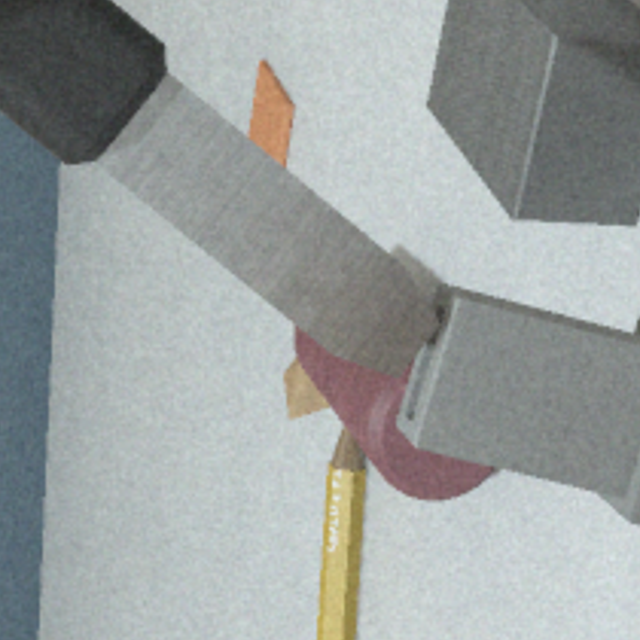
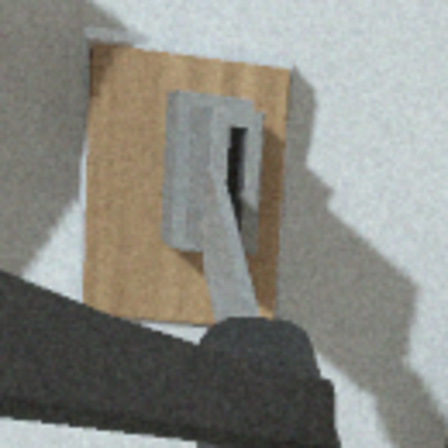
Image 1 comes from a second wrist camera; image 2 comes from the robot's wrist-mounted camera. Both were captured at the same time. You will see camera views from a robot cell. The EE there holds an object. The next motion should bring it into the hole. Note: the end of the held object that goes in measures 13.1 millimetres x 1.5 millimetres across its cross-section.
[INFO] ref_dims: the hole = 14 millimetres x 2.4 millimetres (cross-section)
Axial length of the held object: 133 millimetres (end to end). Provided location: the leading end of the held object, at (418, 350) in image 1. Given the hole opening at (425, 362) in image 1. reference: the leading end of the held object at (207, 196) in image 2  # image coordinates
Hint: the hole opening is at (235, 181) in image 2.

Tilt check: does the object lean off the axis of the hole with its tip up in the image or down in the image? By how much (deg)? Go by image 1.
Down, 23°
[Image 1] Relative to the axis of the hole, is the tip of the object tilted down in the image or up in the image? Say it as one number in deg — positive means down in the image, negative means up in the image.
23
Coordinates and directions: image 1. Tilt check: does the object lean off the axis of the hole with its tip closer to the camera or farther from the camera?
Farther
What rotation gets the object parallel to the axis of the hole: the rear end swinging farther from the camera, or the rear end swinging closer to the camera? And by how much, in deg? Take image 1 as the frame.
Farther, 4°
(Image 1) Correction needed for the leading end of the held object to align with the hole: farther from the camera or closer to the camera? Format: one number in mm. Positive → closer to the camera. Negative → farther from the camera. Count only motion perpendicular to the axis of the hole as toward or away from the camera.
-4.3
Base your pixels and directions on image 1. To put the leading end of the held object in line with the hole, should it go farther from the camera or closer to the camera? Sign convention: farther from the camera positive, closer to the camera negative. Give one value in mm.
4.3
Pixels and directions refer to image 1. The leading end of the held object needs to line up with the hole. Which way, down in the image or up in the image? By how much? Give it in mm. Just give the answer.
Down, 1.2 mm
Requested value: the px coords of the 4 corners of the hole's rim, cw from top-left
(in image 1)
(438, 304), (445, 309), (411, 422), (404, 414)
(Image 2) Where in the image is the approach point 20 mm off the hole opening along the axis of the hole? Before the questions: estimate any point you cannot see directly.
(255, 188)
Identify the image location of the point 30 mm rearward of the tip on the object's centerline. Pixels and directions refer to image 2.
(234, 311)
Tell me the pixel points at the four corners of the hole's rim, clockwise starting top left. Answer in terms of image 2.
(229, 125), (247, 128), (241, 236), (223, 234)
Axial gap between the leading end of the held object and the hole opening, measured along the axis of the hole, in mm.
3.0 mm
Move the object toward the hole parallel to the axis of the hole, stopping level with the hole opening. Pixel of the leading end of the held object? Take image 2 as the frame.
(204, 195)
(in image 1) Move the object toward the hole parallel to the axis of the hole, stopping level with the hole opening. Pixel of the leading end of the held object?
(441, 356)
